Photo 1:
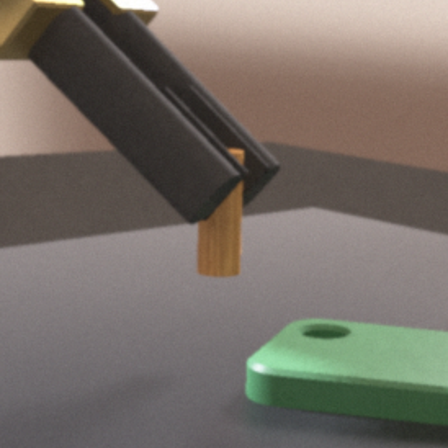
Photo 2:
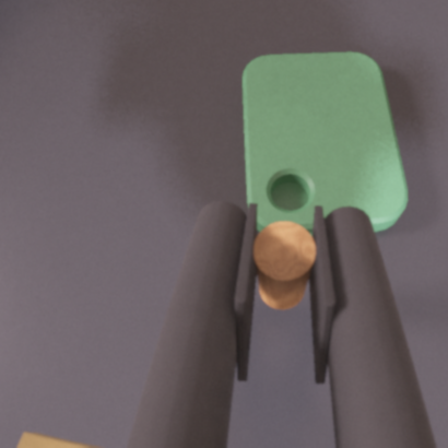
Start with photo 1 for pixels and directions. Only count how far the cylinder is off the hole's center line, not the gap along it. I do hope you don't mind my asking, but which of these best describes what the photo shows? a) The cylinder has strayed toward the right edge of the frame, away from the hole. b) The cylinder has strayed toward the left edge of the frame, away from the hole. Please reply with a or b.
b
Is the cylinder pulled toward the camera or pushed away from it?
pushed
